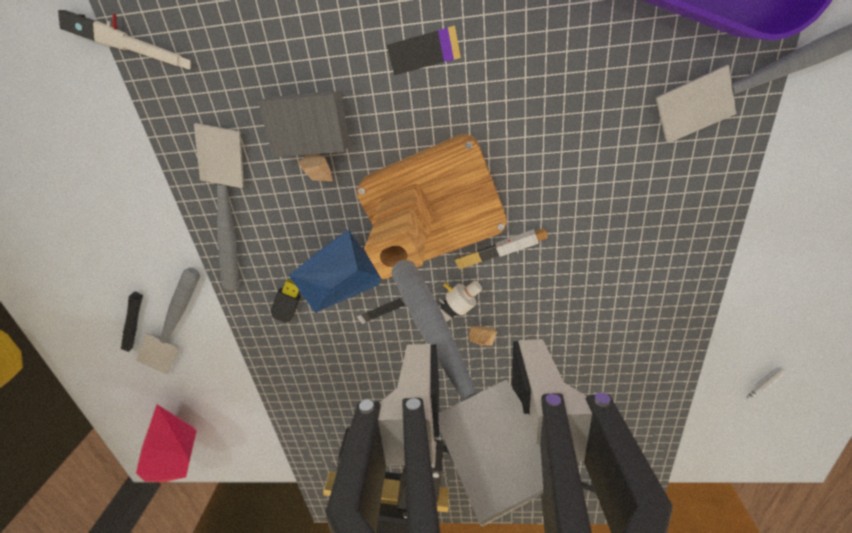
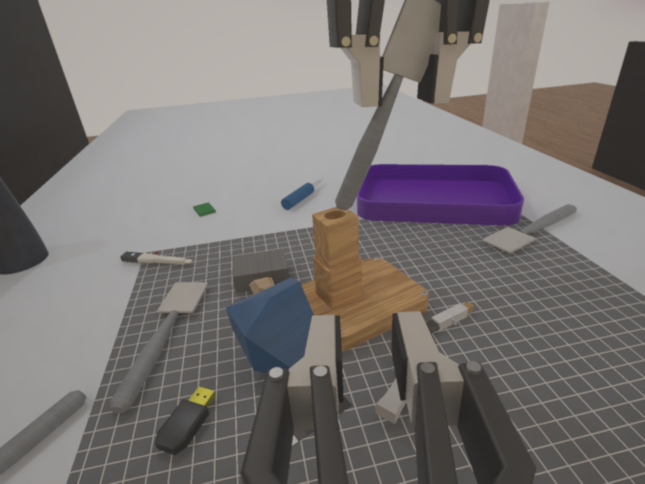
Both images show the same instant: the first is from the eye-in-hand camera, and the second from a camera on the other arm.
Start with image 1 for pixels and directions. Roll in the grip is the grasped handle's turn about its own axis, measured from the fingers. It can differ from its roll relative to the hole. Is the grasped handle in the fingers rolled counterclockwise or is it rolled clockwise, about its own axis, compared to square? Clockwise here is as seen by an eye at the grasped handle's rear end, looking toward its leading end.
Counterclockwise

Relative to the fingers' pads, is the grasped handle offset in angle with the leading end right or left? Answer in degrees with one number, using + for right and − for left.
-20

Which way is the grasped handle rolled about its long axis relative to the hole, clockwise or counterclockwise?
Clockwise

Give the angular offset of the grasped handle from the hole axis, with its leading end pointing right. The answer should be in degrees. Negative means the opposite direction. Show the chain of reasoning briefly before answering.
Leading end at [401, 265]
50 mm back along its center line: [432, 325]
If it were straight, that would be at [387, 323]
The difference has a component of 44.6 px right
At about 2.26 px/mm, that's 44.6 / 2.26 = 19.7 mm
Its rear end leans asin(19.7 / 50) = 23° that way, so its leading end points left
Final answer: -23

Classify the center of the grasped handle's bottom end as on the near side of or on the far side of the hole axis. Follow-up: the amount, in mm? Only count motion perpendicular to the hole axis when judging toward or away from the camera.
Far side, 1.0 mm

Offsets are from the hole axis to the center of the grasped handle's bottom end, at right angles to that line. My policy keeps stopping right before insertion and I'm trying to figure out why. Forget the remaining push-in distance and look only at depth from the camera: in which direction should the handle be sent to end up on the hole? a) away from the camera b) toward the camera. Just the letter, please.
b
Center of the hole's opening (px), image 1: [393, 256]
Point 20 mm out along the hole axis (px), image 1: [388, 275]
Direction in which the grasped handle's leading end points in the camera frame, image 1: [-0.33, -0.54, 0.77]
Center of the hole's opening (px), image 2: [334, 214]
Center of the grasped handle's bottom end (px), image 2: [341, 208]
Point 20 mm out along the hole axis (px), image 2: [333, 188]
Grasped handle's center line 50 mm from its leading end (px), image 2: [370, 141]
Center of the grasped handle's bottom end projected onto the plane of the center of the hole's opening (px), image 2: [341, 215]
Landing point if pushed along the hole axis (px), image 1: [402, 260]

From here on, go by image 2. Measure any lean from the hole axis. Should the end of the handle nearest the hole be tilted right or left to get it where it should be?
right
